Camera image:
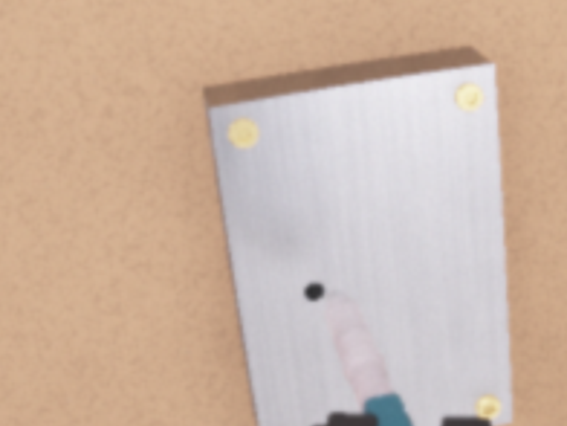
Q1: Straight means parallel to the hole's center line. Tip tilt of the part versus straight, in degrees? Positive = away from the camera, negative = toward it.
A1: +8.3°
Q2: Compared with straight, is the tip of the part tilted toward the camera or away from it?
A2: The tip is tilted 8.3° away from the camera.
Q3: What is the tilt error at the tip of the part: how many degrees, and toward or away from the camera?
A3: 8.3° away from the camera
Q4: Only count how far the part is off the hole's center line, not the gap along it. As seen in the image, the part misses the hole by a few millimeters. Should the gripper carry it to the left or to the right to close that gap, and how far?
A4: To the left, 3.2 mm
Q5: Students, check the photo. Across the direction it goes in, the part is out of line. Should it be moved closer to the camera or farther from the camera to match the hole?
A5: Farther
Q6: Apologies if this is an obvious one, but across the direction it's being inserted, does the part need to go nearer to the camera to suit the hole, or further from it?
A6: further
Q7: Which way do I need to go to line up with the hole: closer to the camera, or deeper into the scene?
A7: Deeper into the scene.
